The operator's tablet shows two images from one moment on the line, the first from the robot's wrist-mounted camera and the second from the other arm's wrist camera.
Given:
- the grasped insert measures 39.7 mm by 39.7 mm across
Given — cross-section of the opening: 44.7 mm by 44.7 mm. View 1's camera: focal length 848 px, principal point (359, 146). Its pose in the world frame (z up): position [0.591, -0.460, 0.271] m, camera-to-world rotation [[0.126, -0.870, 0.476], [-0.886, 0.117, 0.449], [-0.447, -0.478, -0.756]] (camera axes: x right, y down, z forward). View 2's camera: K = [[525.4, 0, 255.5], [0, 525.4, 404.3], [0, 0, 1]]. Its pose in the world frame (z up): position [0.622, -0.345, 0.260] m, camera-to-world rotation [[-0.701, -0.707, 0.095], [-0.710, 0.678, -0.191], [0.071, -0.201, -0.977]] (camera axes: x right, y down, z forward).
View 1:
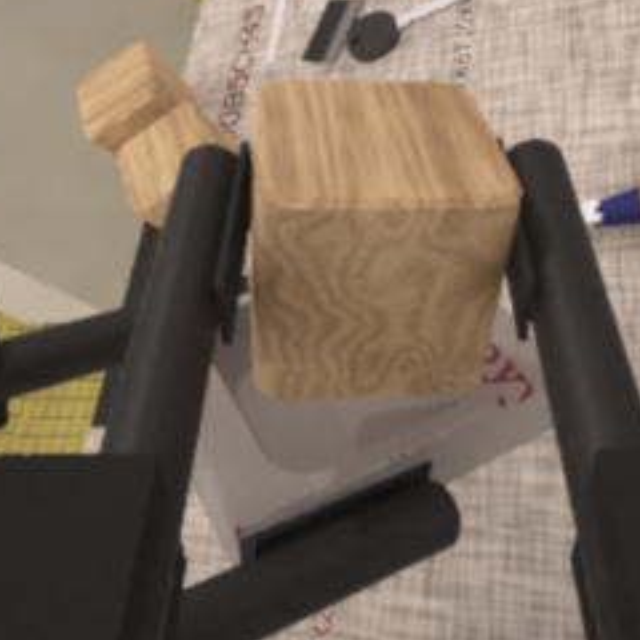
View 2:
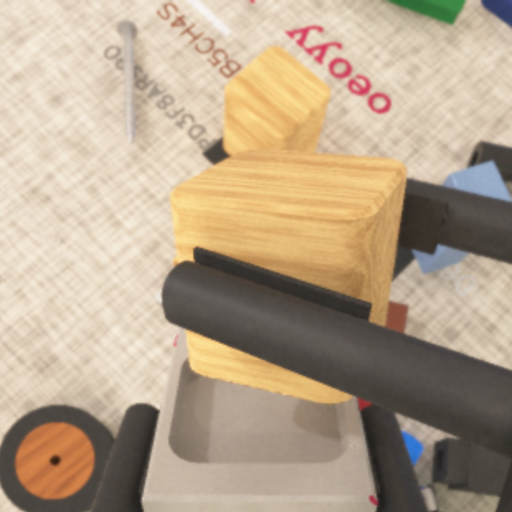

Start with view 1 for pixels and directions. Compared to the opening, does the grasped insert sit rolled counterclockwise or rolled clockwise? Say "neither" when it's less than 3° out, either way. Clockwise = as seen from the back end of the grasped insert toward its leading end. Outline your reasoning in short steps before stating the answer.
Across its leading end, its midline runs from (257, 323) to (455, 317)
Matched to the opening, that would run from (267, 351) to (440, 293)
So it's rolled about 23° clockwise
=> clockwise

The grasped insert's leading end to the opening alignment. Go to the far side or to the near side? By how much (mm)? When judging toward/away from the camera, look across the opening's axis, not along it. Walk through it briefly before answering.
View 1: leading end at (358, 320), opening at (334, 355)
View 2: leading end at (291, 347), opening at (258, 399)
Let g be the gap along the axis, d the offset away from view 1's camera, and s the offset to the right in view 1
s ≈ 4.6 mm
In view 1 it looks 6.3 mm out along the axis: 0.67 g + 0.74 d - 0.01 s = 6.3
In view 2 it looks 7.9 mm across the axis (right is positive): -0.86 d + 0.5 s = 7.9
Solving: g = 16.7 mm, d = -6.5 mm
=> far side, 6.5 mm

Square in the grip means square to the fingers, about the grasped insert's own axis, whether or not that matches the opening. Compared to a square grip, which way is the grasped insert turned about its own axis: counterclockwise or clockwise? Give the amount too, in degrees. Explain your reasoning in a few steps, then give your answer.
Across its leading end, its midline runs from (257, 323) to (455, 317)
Square in the fingers, that would run from (258, 313) to (458, 327)
So it's rolled about 8° counterclockwise
=> counterclockwise, 8°

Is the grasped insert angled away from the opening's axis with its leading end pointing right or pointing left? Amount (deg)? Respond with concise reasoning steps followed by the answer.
Leading end at (358, 320)
30 mm back along its center line: (373, 185)
If it were straight, that would be at (362, 191)
The difference has a component of 11.5 px right
At about 5.99 px/mm, that's 11.5 / 5.99 = 1.9 mm
Its back end leans asin(1.9 / 30) = 4° that way, so its leading end points left
=> left, 4°

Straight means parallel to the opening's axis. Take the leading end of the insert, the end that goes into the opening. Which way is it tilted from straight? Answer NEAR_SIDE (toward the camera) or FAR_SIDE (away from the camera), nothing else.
NEAR_SIDE

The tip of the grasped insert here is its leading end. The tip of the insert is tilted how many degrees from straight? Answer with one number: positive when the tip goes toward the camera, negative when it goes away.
+4°
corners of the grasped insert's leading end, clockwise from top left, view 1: (254, 259), (435, 256), (480, 392), (261, 402)
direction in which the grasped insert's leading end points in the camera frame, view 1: [-0.08, 0.86, 0.51]
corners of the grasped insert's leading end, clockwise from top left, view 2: (251, 303), (383, 326), (344, 408), (187, 372)
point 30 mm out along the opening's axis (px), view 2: (259, 302)
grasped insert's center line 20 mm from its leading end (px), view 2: (292, 271)
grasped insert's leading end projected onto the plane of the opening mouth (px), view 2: (288, 398)
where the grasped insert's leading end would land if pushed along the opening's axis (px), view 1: (356, 381)
